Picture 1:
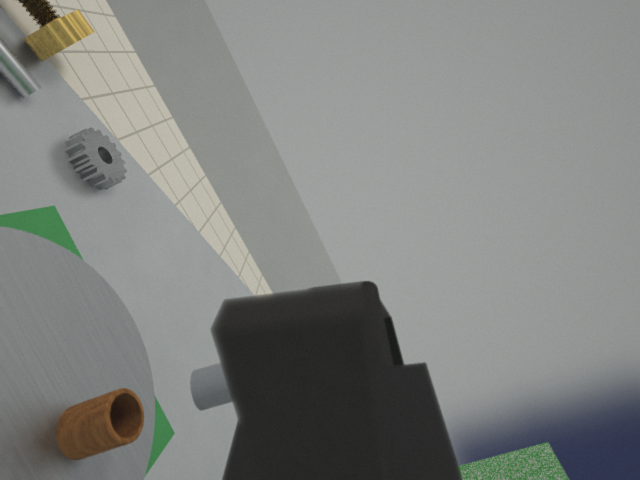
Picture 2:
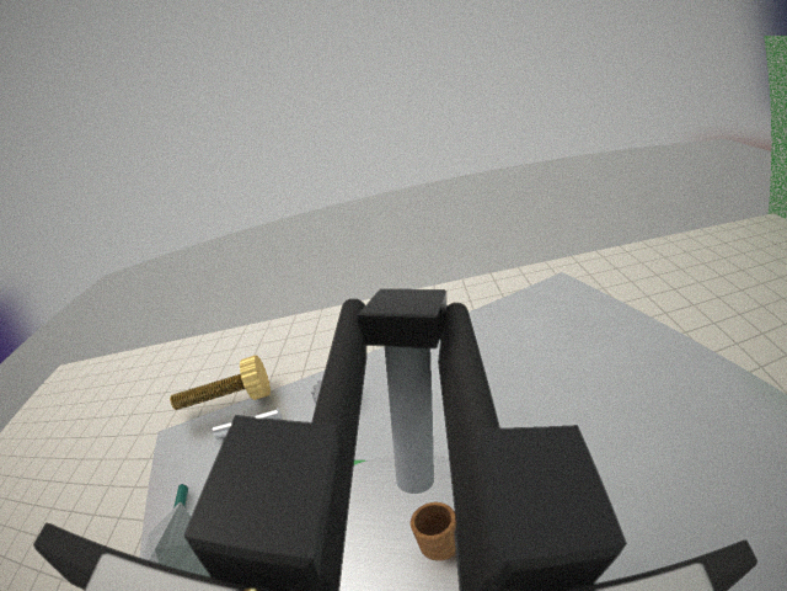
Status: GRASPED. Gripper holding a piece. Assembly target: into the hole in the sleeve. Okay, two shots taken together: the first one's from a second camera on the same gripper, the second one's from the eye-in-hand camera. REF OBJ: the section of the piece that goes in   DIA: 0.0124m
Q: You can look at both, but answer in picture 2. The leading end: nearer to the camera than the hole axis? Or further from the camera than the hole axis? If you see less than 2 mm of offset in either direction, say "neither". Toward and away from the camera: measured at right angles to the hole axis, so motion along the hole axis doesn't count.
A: neither
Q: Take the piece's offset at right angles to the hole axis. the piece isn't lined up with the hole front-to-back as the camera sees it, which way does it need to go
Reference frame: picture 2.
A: back, away from the camera
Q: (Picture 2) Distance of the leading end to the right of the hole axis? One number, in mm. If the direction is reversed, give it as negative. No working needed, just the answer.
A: -1.5
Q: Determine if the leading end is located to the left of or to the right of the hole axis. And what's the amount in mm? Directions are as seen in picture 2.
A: 1.5 mm left
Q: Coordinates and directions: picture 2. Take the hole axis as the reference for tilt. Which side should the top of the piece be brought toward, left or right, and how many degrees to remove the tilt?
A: Left, 10.5°
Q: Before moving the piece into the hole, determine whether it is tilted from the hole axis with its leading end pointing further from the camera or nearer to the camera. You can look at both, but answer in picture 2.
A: Nearer
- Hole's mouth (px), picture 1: (126, 415)
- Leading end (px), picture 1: (198, 389)
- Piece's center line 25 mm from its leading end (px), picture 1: (275, 368)
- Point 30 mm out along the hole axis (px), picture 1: (204, 388)
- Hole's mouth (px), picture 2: (432, 519)
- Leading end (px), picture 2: (415, 480)
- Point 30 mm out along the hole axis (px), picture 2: (417, 474)
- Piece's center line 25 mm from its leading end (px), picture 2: (411, 421)
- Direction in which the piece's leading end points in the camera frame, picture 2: [0.07, 0.94, 0.32]
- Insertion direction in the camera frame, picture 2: [0.23, 0.87, 0.44]
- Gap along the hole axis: 28.9 mm
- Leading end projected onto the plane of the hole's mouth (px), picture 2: (429, 523)
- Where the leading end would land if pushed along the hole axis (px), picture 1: (122, 416)
